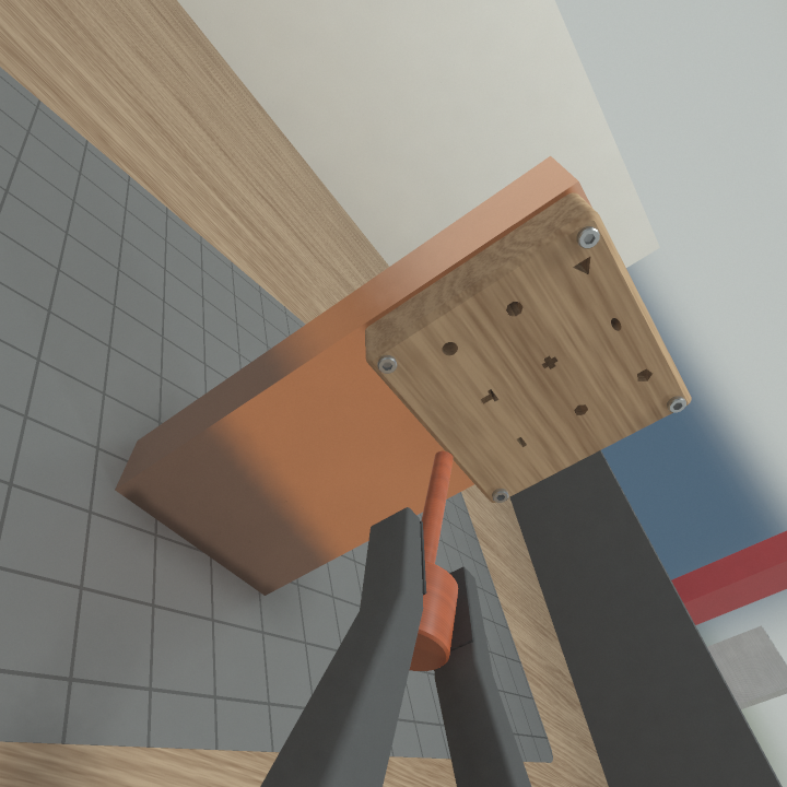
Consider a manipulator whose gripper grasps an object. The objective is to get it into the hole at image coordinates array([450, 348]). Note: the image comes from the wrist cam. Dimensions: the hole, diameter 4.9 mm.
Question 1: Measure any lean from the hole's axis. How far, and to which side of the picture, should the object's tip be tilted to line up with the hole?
15° to the left

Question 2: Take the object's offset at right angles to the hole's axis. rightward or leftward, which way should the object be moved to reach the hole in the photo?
rightward

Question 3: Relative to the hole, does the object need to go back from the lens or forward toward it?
Forward toward the lens, 2.9 mm.
